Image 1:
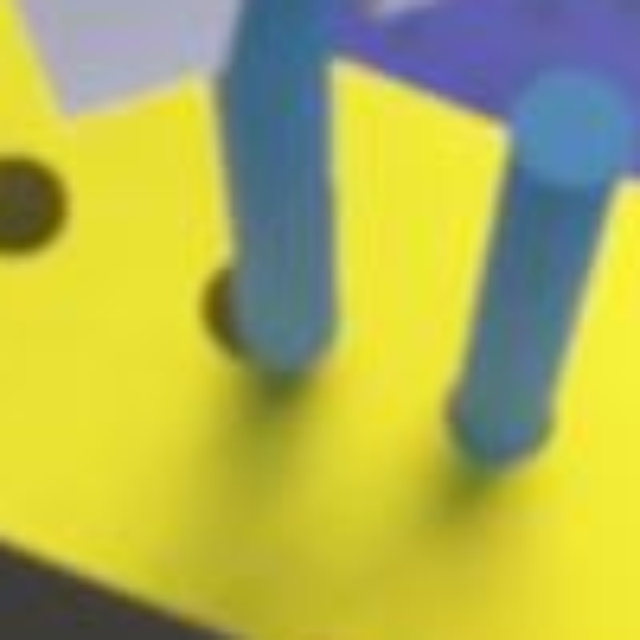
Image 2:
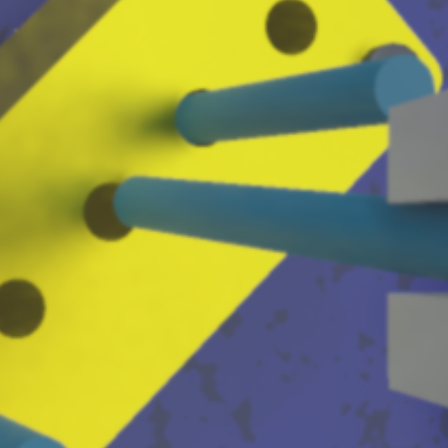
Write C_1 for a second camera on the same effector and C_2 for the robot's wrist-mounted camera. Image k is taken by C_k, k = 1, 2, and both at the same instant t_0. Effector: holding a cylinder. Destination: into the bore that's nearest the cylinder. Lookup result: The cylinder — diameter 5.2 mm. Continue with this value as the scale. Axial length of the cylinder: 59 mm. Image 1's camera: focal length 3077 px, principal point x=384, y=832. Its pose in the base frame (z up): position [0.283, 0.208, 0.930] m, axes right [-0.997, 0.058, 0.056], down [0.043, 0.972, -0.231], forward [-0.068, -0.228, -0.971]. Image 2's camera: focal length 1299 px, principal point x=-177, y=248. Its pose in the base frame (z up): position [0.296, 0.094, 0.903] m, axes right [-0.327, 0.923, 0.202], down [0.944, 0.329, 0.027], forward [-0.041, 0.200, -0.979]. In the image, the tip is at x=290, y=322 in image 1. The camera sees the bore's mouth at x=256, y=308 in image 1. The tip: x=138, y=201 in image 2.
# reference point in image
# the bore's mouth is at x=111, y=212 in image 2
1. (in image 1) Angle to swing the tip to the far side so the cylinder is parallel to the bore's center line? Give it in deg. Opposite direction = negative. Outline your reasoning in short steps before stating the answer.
Tip at x=290, y=322
30 mm back along its center line: x=270, y=65
If it were straight, that would be at x=309, y=38
The difference has a component of 29.1 px to the near side
At about 22.06 px/mm, that's 29.1 / 22.06 = 1.3 mm
Its back end leans asin(1.3 / 30) = 2° that way, so its tip points to the far side
Answer: -2

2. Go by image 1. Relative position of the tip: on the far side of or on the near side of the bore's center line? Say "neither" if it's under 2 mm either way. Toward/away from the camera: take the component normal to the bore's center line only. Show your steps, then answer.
Image 1: tip at x=290, y=322, bore at x=256, y=308
Image 2: tip at x=138, y=201, bore at x=111, y=212
Let g be the gap along the axis, d the offset away from image 1's camera, and s the offset to the right in image 1
s ≈ 1.8 mm
In image 1 it looks -0.6 mm out along the axis: 0.39 g + 0.92 d - 0.01 s = -0.6
In image 2 it looks 2.6 mm out along the axis: 0.41 g - 0.83 d + 0.39 s = 2.6
Solving: g = 1.8 mm, d = -1.4 mm
Answer: neither

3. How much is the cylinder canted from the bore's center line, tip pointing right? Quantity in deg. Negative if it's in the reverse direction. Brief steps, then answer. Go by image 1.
Tip at x=290, y=322
30 mm back along its center line: x=270, y=65
If it were straight, that would be at x=309, y=38
The difference has a component of 37.2 px left
At about 24.17 px/mm, that's 37.2 / 24.17 = 1.5 mm
Its back end leans asin(1.5 / 30) = 3° that way, so its tip points right
Answer: 3

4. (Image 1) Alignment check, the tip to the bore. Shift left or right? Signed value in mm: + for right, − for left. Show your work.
Tip at x=290, y=322, bore at x=256, y=308
Gap along the axis ≈ 1.9 mm
Pushed straight in, it lands at x=289, y=336
Its miss has a component of 34.7 px right
Scale that way ≈ 19.42 px/mm
Offset = 34.7 / 19.42 = 1.8 mm
Answer: -1.8
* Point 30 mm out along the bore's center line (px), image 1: x=267, y=26
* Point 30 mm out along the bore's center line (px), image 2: x=273, y=212
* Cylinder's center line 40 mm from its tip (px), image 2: x=401, y=235
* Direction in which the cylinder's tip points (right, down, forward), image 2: [-0.22, -0.09, 0.97]
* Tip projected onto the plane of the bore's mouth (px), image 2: x=130, y=202
